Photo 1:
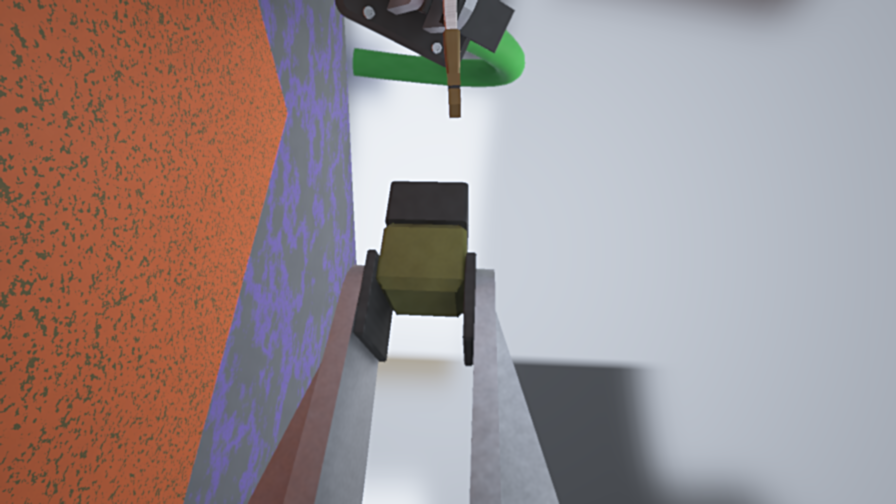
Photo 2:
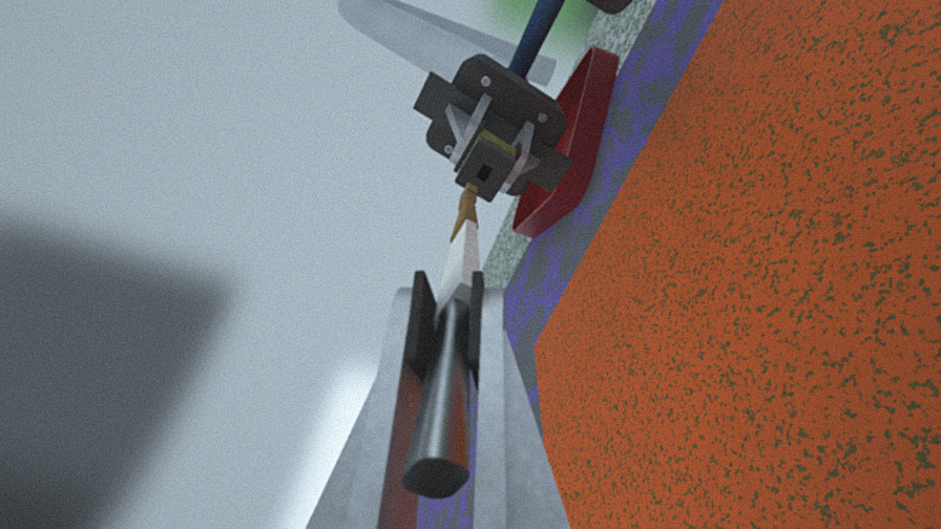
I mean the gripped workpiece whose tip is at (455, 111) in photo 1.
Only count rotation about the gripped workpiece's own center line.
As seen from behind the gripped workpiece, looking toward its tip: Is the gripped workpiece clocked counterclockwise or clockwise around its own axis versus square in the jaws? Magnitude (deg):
clockwise, 31.4 degrees
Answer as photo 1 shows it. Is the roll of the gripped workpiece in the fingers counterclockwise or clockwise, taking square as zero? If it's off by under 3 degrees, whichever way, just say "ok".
counterclockwise
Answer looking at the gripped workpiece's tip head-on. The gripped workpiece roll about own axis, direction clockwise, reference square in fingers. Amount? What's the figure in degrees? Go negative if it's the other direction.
-31.4
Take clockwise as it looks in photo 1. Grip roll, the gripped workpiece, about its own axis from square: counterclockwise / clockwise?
counterclockwise
